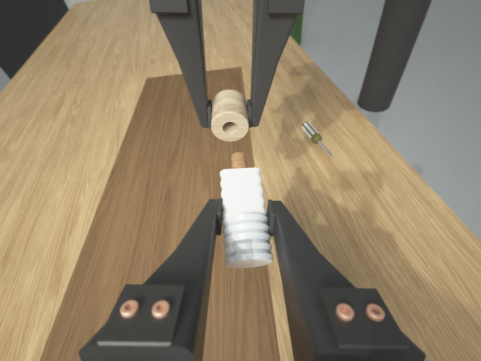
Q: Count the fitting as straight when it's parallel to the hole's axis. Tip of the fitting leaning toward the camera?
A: Yes
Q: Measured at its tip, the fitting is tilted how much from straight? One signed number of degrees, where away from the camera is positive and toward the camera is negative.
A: -9°
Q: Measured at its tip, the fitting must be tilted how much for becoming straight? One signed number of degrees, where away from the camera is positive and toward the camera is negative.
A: +9°
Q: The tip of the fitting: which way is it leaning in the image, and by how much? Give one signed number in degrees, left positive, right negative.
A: 2°
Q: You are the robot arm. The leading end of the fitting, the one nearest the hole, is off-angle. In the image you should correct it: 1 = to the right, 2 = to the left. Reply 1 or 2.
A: 1
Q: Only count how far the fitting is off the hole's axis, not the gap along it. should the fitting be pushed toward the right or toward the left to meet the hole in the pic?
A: toward the left
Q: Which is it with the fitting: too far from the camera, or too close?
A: Too far from the camera, 5 mm.
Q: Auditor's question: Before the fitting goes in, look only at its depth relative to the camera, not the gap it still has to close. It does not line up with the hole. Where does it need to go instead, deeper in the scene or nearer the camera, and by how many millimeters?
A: Nearer the camera, 5 mm
